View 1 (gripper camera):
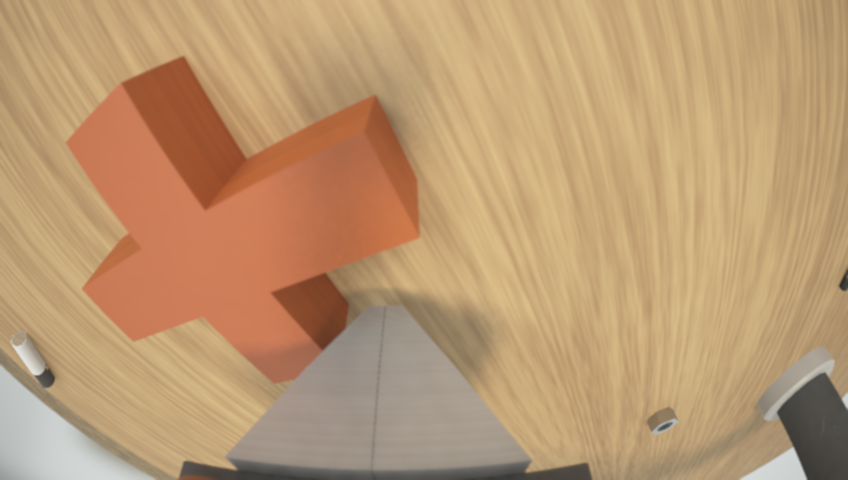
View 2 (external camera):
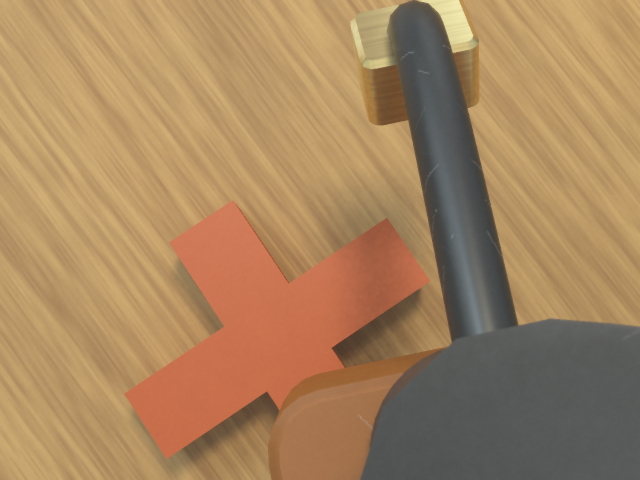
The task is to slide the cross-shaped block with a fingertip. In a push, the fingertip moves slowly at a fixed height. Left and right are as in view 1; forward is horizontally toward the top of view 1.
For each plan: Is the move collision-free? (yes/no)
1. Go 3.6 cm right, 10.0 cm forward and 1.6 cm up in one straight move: no
